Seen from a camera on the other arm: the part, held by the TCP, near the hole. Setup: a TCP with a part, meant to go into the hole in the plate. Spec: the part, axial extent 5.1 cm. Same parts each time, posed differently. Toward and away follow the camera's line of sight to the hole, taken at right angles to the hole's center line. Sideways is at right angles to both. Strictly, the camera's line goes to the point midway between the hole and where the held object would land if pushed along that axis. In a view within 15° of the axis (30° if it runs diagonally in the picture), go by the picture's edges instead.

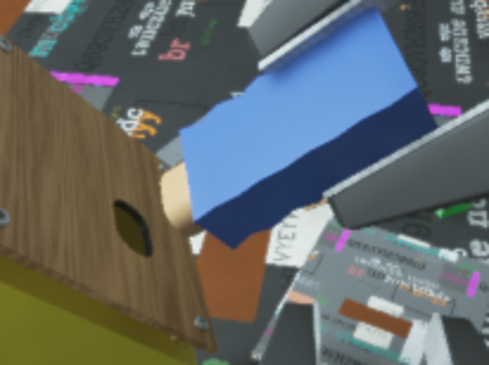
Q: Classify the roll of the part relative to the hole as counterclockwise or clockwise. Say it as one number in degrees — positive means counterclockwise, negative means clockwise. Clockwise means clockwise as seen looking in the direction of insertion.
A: 2
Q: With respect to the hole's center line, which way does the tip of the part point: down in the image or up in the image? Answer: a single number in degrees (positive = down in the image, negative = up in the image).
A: -5
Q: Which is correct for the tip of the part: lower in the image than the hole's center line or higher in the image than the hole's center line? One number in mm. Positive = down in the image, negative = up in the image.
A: 2.2
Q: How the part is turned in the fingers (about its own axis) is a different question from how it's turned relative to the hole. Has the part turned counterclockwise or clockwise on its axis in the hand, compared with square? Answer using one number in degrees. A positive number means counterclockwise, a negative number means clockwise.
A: -31

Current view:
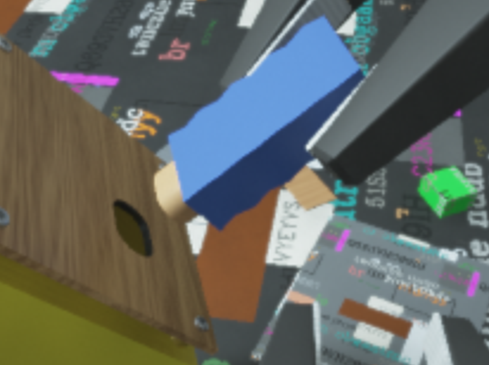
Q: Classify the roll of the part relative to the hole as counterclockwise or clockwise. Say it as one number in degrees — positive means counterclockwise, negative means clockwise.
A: -3
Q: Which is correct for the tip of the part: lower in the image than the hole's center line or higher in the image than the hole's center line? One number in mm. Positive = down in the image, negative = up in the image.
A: 0.1
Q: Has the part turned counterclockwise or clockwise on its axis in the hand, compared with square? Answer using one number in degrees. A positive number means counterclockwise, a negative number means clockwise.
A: -2

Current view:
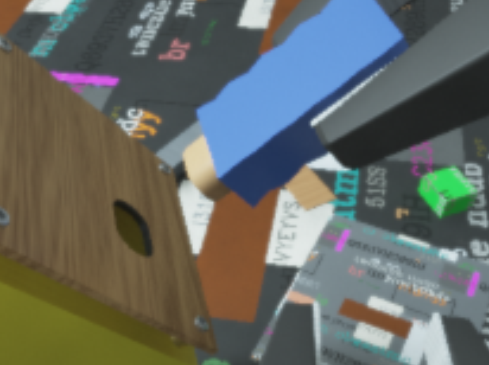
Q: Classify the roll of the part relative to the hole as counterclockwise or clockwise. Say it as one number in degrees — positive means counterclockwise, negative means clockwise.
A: 0
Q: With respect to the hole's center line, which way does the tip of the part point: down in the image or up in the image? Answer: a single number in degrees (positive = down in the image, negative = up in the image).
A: 0
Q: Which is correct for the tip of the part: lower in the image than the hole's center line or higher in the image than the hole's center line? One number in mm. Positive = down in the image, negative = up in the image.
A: 0.0
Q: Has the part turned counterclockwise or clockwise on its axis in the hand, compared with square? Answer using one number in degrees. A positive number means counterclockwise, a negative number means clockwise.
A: 0

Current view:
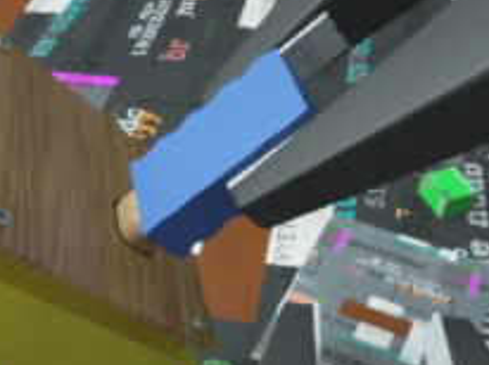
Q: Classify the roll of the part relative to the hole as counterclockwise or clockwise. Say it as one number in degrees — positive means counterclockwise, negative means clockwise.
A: 0
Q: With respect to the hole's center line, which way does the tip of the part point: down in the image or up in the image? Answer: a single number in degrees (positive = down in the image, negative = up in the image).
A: 0
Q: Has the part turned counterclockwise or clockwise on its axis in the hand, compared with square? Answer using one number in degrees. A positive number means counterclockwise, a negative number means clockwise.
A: 0
